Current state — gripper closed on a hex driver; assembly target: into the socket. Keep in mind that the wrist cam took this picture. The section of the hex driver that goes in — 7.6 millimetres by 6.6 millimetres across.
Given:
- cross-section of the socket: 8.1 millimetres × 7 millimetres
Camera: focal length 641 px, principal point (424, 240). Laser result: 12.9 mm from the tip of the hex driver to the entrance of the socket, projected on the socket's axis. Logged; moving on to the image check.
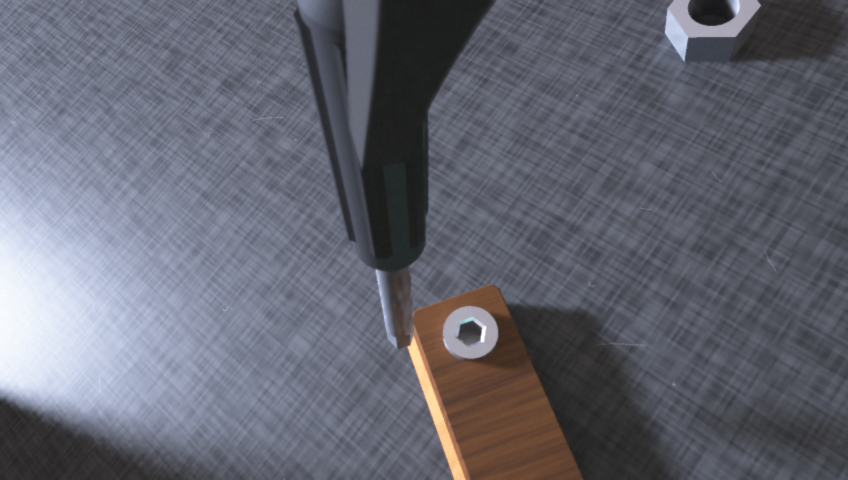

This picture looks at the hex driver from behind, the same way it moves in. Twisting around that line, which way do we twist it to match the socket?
Counterclockwise.
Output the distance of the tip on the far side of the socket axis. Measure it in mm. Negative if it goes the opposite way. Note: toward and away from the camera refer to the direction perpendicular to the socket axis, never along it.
-4
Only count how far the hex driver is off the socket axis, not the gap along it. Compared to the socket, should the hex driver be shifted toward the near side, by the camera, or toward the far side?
Toward the far side, 4 mm.
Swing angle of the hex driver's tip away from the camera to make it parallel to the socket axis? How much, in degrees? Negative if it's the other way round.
0.6
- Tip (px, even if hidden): (401, 337)
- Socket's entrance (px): (470, 331)
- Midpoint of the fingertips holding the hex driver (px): (358, 80)
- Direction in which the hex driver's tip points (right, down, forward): [0.01, 0.48, 0.88]
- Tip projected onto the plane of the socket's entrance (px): (404, 351)
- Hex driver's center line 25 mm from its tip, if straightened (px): (393, 303)
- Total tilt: 2.2°
